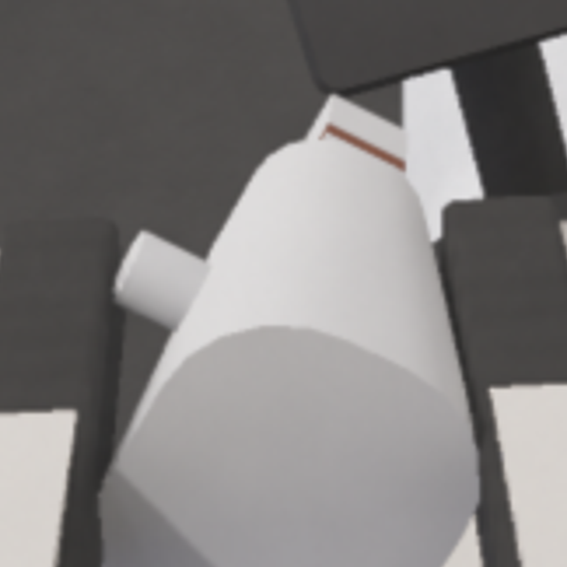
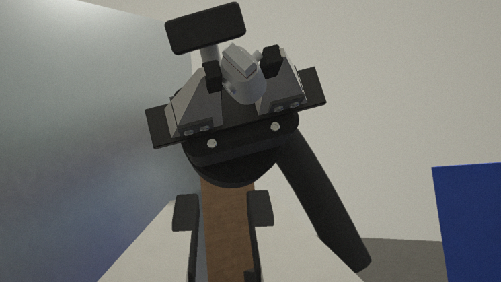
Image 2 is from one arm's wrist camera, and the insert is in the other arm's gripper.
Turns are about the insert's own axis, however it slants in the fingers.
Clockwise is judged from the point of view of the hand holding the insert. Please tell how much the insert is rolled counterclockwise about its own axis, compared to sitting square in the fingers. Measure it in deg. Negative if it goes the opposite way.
-30
